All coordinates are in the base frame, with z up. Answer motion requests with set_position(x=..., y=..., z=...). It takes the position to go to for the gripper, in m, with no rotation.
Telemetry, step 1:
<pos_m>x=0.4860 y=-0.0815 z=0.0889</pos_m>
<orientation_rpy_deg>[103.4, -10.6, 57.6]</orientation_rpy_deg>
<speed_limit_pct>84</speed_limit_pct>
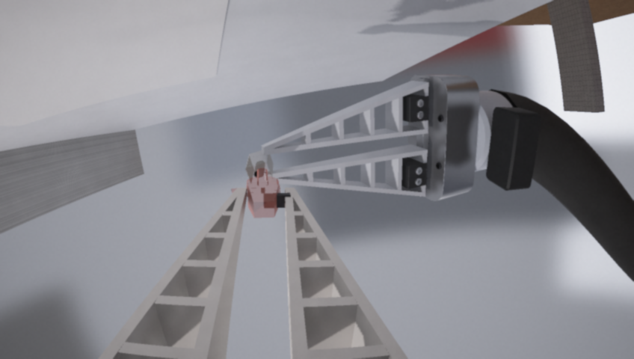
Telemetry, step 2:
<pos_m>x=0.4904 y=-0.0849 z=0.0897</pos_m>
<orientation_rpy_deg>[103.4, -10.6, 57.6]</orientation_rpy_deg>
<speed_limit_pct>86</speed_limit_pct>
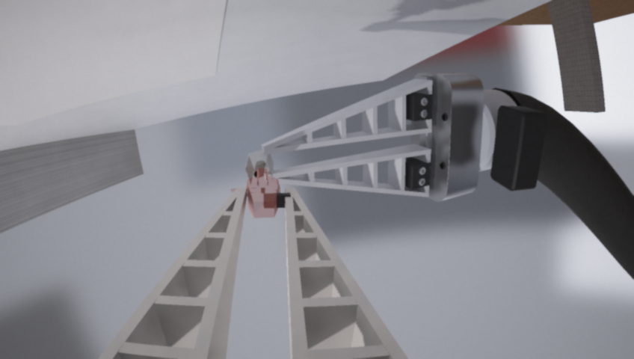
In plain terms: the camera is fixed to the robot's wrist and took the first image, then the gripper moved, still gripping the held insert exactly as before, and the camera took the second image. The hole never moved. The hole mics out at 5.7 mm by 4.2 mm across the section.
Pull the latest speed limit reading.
86%
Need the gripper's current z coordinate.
0.0897
